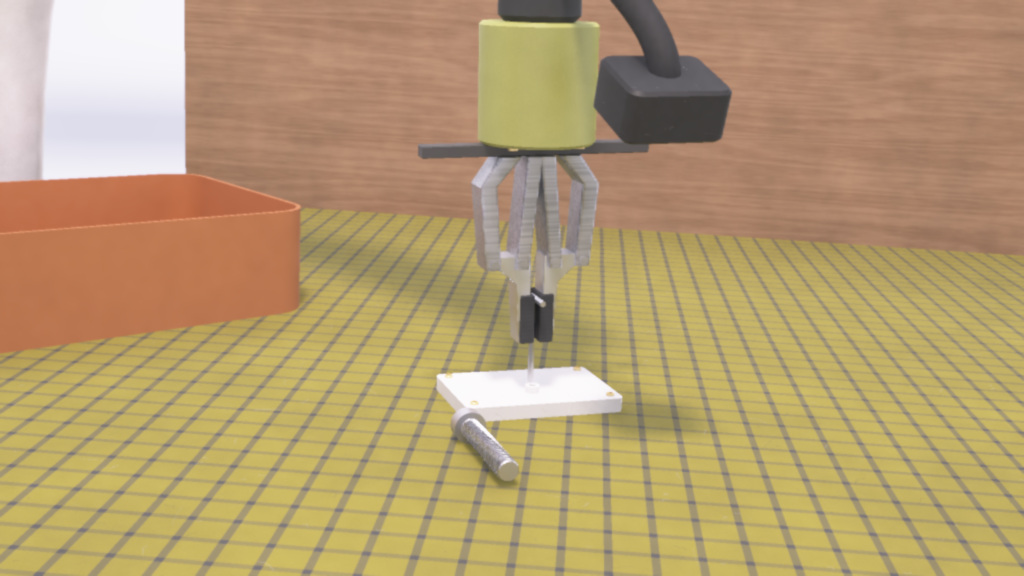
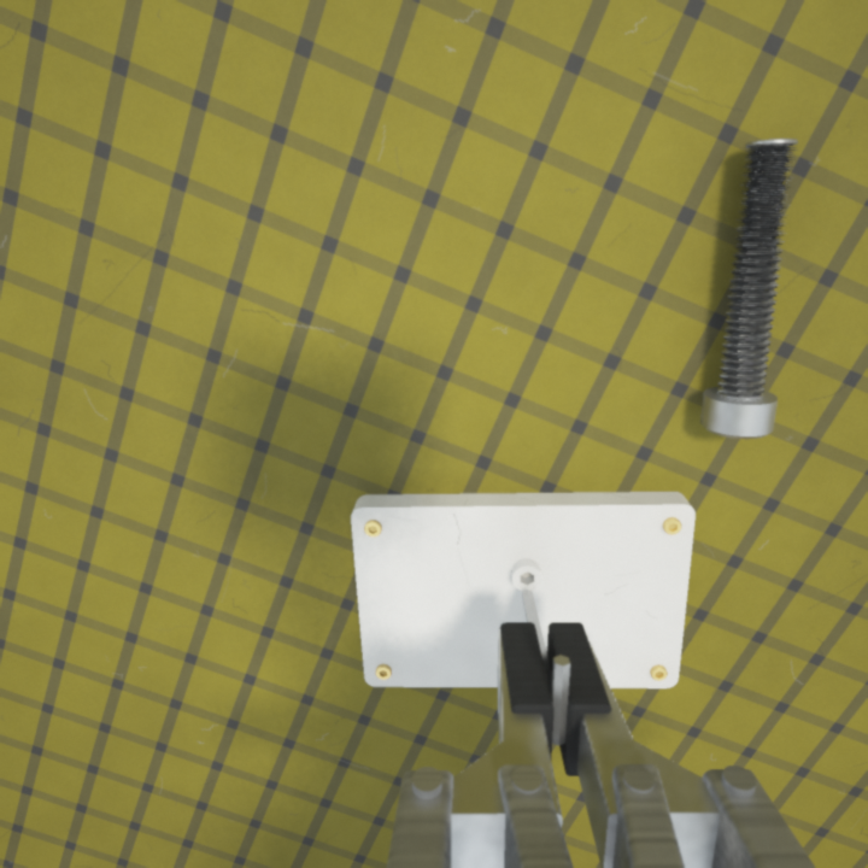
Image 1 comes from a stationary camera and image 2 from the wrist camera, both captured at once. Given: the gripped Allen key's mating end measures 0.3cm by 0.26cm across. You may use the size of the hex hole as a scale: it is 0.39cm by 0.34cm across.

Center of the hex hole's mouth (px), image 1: (532, 385)
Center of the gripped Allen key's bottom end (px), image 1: (530, 380)
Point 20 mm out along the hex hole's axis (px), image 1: (534, 347)
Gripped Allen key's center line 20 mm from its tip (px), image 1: (531, 343)
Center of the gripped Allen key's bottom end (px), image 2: (527, 593)
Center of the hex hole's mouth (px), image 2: (527, 578)
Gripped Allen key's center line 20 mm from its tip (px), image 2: (538, 644)
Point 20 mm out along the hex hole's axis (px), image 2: (534, 628)
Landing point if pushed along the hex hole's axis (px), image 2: (526, 591)
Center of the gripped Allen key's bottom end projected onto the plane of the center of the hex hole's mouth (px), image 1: (530, 382)
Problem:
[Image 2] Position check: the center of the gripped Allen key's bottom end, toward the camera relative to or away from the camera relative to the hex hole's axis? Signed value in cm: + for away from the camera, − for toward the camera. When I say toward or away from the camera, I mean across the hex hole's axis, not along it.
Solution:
0.35
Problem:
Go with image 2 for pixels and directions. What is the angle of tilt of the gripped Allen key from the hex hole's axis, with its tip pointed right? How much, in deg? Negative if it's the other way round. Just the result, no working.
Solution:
-2
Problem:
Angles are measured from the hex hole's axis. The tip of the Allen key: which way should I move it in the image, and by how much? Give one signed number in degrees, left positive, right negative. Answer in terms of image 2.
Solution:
-2°
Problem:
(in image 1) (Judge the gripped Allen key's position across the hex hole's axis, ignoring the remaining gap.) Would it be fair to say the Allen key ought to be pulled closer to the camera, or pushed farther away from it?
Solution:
pulled
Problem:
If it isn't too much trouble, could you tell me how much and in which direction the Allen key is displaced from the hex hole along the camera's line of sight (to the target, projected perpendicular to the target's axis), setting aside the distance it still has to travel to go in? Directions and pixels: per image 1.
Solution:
3.3 mm away from the camera
